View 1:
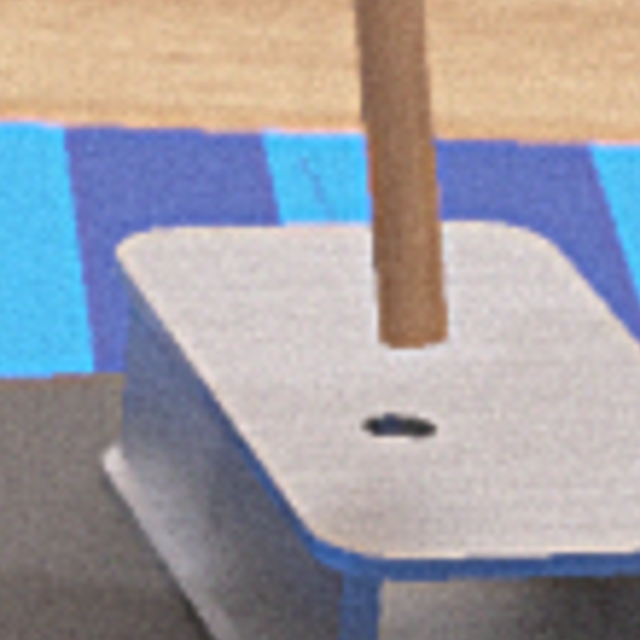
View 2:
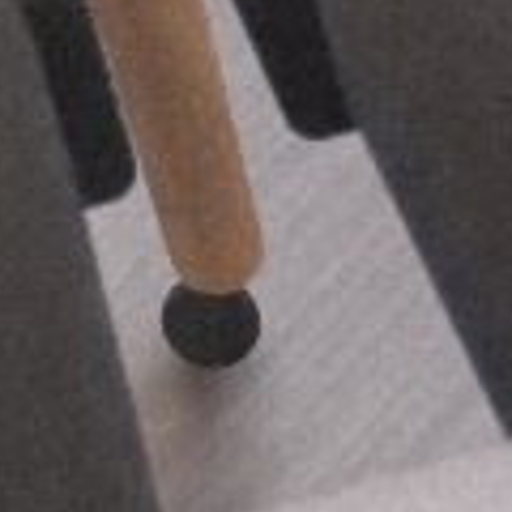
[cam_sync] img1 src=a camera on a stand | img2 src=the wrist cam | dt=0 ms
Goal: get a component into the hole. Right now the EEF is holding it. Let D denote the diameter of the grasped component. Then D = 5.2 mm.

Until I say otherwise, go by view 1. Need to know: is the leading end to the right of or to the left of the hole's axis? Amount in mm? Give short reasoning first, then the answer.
Leading end at (414, 338), hole at (399, 427)
Gap along the axis ≈ 6.8 mm
Pushed straight in, it lands at (407, 424)
Its miss has a component of 7.8 px to the right
Scale that way ≈ 13.29 px/mm
Offset = 7.8 / 13.29 = 0.6 mm
So: Right, 0.6 mm

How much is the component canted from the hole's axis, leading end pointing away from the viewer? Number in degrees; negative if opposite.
-3

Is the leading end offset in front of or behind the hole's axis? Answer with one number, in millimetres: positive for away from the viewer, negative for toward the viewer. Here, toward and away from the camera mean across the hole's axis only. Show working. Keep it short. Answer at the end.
View 1: leading end at (414, 338), hole at (399, 427)
View 2: leading end at (216, 248), hole at (210, 320)
Let g be the gap along the axis, d the offset away from view 1's camera, and s the offset to the right in view 1
s ≈ 0.6 mm
In view 1 it looks 6.7 mm out along the axis: 0.94 g + 0.35 d = 6.7
In view 2 it looks 0.0 mm across the axis (right is positive): -0.61 d + 0.79 s = 0.0
Solving: g = 6.8 mm, d = 0.8 mm
So: 0.8

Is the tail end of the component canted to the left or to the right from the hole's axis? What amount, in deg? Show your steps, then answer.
Leading end at (414, 338)
20 mm back along its center line: (394, 79)
If it were straight, that would be at (435, 83)
The difference has a component of 41.5 px to the left
At about 13.54 px/mm, that's 41.5 / 13.54 = 3.1 mm
Its tail end leans asin(3.1 / 20) = 9° that way, so its leading end points to the right
So: Left, 9°
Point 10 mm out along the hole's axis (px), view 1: (409, 301)
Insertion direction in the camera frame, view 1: [-0.04, 0.90, 0.43]
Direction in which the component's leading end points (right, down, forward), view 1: [0.11, 0.92, 0.37]
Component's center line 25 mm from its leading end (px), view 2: (154, 29)
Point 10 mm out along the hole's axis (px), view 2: (217, 239)
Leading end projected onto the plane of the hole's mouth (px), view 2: (211, 303)
